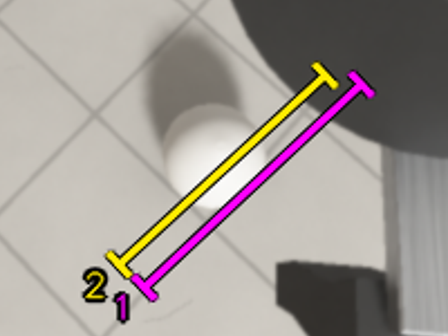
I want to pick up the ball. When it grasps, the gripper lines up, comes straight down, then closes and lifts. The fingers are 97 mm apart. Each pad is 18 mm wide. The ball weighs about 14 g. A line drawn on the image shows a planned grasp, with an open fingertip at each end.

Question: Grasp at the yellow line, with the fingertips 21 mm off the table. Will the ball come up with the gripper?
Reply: Yes.
